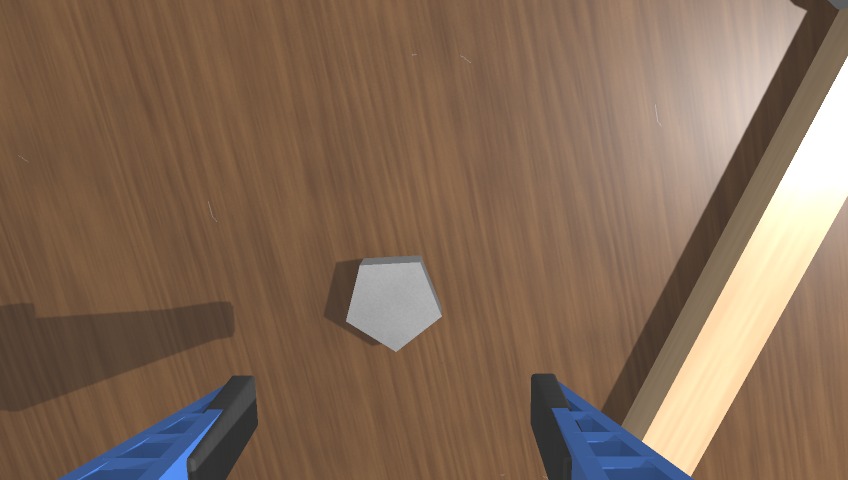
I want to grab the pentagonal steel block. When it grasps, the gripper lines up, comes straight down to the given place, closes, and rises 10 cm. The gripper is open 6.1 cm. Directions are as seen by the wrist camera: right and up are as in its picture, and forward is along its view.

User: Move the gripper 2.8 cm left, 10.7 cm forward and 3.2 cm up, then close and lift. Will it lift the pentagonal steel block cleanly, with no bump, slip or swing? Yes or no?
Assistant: No

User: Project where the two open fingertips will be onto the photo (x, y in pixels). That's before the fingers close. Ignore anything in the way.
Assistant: [261, 248] and [414, 247]

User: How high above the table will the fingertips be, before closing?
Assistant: 0.6 cm

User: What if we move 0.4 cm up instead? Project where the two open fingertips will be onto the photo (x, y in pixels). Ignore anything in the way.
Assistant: [257, 380] and [530, 379]

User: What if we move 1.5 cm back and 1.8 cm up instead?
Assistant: [236, 331] and [543, 329]

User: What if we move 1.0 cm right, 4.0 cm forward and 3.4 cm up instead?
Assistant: [328, 247] and [540, 245]

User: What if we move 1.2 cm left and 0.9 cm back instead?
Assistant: [187, 412] and [479, 410]
